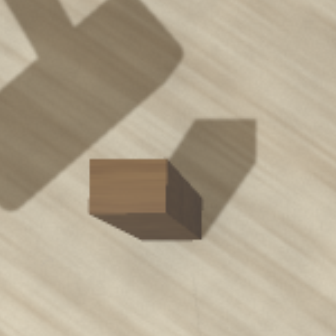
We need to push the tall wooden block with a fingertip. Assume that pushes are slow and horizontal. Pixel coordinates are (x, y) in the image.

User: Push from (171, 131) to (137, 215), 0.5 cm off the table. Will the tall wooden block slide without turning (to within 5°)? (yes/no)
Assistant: no
